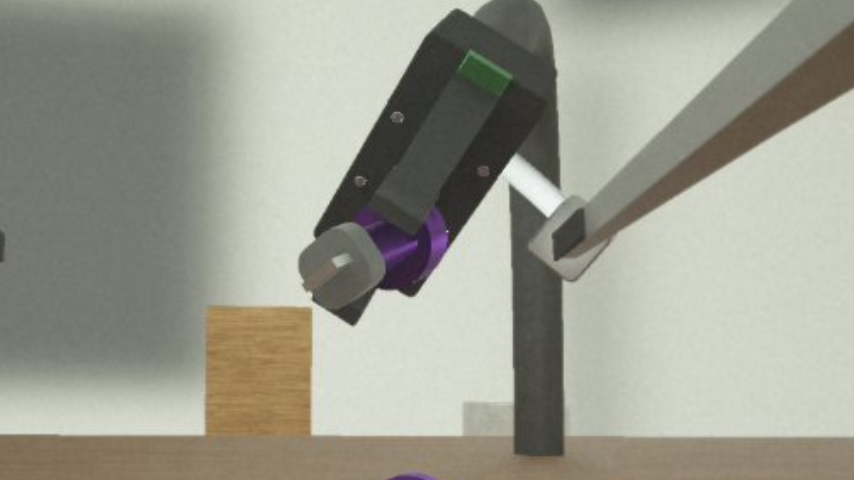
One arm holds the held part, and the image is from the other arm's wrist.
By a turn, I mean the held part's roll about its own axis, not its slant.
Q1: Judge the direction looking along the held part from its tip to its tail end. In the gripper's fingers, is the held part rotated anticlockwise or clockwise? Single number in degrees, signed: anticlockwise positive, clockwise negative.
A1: -18
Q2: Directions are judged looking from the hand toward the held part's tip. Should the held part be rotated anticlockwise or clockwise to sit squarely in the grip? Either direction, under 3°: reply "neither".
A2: clockwise
